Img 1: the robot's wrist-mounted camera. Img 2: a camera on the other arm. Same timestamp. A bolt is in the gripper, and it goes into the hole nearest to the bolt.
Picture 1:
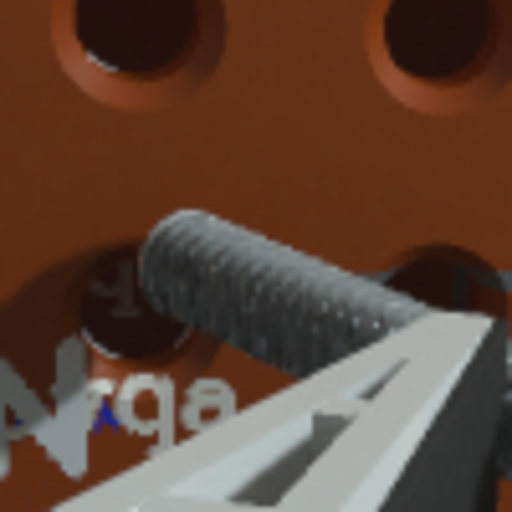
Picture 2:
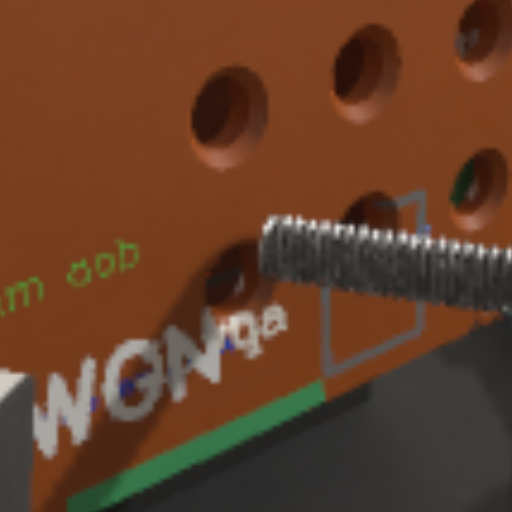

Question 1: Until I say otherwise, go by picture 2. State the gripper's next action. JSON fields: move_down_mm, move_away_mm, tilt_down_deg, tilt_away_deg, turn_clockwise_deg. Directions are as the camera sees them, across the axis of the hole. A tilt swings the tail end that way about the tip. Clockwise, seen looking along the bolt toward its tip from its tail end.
{"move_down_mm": 7.3, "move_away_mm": 1.7, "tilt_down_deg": 16, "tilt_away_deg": -23, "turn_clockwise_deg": 0}
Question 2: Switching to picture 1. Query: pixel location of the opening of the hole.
[142, 324]
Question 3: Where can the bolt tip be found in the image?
[182, 261]
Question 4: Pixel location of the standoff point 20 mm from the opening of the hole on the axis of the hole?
[165, 400]
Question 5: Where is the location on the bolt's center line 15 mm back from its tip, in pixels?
[285, 308]
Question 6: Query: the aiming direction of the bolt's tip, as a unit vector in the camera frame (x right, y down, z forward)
[-0.72, -0.32, 0.61]
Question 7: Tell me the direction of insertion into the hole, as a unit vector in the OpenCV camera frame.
[-0.32, -0.37, 0.87]
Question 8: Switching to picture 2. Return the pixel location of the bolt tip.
[268, 247]
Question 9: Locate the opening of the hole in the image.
[240, 287]
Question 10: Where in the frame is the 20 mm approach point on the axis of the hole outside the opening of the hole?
[326, 331]
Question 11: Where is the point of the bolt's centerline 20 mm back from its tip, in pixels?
[394, 265]
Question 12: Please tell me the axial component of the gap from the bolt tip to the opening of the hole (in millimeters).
3.5
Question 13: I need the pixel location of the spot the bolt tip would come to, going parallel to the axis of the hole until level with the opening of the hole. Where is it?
[253, 240]
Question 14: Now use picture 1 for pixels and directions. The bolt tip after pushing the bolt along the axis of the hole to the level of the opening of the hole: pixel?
[177, 250]
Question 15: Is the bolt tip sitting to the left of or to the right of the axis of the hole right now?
right
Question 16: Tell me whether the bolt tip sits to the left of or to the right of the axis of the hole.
right
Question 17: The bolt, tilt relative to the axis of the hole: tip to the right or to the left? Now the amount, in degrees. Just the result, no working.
26° left
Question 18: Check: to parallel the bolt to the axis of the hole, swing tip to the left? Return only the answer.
no
